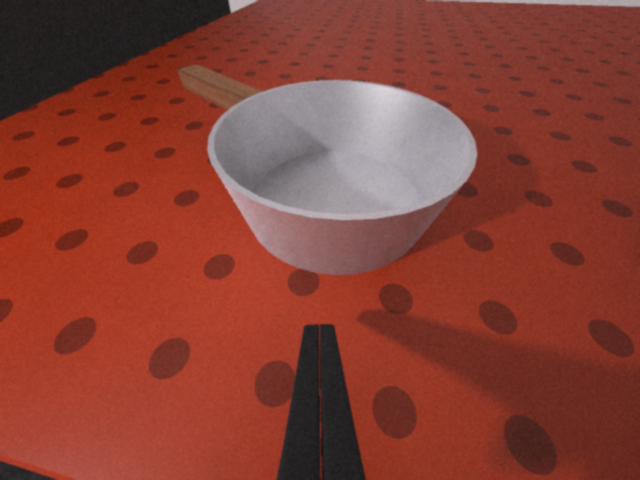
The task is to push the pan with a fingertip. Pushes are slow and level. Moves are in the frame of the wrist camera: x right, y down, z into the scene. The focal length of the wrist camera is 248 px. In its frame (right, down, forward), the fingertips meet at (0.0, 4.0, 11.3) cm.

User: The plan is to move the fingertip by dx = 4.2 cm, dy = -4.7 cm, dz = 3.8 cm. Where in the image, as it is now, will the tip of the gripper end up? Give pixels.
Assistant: (388, 228)

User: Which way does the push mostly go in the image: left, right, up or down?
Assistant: up

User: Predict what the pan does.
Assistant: It slides, and turns counterclockwise by about 15° (seen from above).

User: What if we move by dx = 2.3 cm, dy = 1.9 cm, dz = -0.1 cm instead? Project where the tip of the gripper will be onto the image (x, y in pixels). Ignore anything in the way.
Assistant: (369, 371)
